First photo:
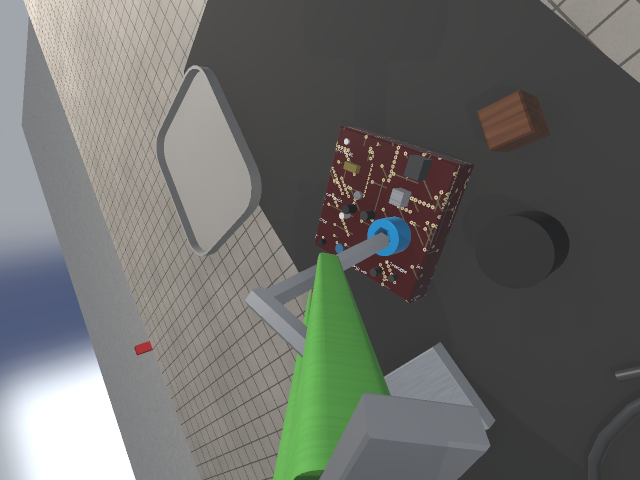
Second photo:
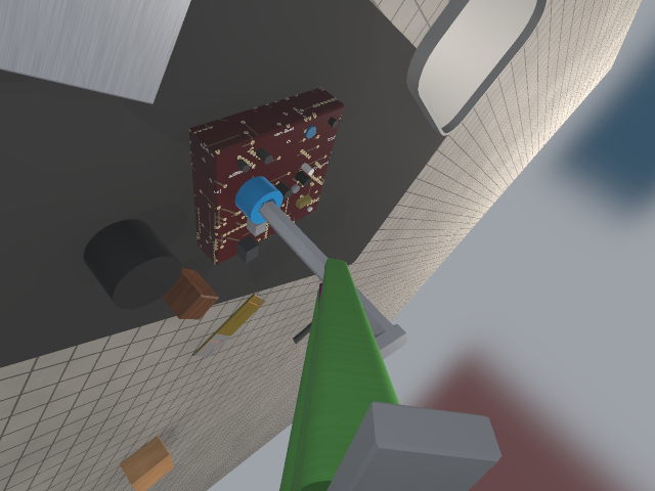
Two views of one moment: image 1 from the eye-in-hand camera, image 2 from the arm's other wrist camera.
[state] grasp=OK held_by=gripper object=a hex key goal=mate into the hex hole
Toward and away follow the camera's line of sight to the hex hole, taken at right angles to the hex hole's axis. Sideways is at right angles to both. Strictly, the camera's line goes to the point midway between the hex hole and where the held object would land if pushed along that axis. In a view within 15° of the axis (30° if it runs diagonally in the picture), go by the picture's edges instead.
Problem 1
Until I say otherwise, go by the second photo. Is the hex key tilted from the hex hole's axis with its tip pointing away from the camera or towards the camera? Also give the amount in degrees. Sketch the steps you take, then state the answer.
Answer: If it were straight, the hex key would be seen about 60° from end-on
It's seen about 52° from end-on
Its back end leans 60 - 52 = 8° towards the camera, so its tip points away from the camera
Final answer: away, 8°
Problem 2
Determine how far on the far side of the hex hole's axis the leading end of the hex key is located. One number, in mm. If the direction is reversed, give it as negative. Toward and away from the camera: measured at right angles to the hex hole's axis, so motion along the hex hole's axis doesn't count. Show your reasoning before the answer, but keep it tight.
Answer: The second photo: tip at [266, 207], hex hole at [267, 207]
The first photo: tip at [382, 240], hex hole at [382, 237]
Let g be the gap along the axis, d the offset away from the second photo's camera, and s the offset downward in the second photo
s ≈ 0.2 mm
In the second photo it looks -0.2 mm out along the axis: 0.87 g + 0.5 d = -0.2
In the first photo it looks 1.4 mm across the axis (down is positive): -1.0 d + 0.03 s = 1.4
Solving: g = 0.6 mm, d = -1.4 mm
Final answer: -1.4
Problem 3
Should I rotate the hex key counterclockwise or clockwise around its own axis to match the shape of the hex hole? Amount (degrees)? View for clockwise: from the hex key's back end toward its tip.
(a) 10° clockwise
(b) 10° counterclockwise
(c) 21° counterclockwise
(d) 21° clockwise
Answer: b
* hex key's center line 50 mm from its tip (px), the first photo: [320, 272]
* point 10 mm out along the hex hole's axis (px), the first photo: [370, 240]
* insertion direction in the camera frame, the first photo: [0.69, -0.14, 0.71]
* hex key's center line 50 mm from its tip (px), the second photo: [334, 280]
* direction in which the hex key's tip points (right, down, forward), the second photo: [-0.62, -0.63, 0.47]
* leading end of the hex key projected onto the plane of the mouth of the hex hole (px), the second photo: [265, 207]
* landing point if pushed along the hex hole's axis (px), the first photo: [383, 240]
